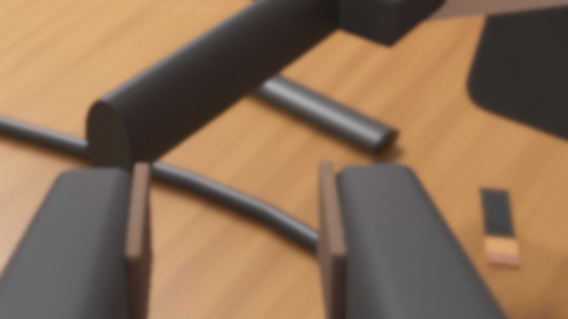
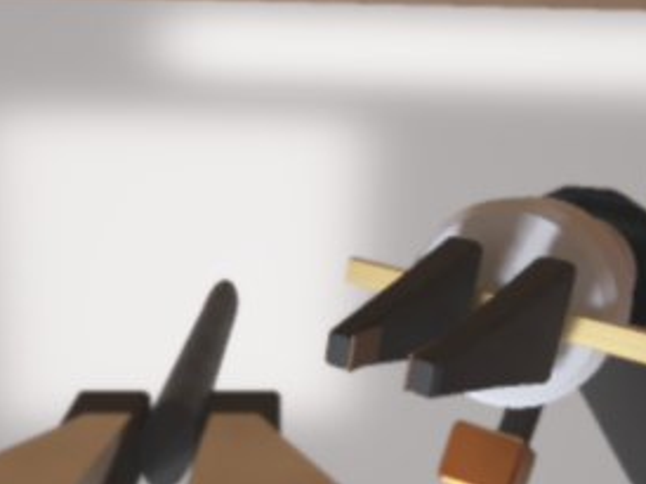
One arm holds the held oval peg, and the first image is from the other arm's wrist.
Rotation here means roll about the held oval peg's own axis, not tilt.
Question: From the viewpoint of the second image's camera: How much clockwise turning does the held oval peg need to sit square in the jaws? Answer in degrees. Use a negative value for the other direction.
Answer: -12.0
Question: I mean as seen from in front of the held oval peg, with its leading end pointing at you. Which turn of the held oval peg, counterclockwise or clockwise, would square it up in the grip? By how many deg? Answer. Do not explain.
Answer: Clockwise, 12.0 deg
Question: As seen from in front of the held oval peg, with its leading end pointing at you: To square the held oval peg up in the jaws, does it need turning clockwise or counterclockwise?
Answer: Clockwise
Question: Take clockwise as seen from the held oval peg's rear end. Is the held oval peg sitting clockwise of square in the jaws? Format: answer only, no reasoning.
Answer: Yes
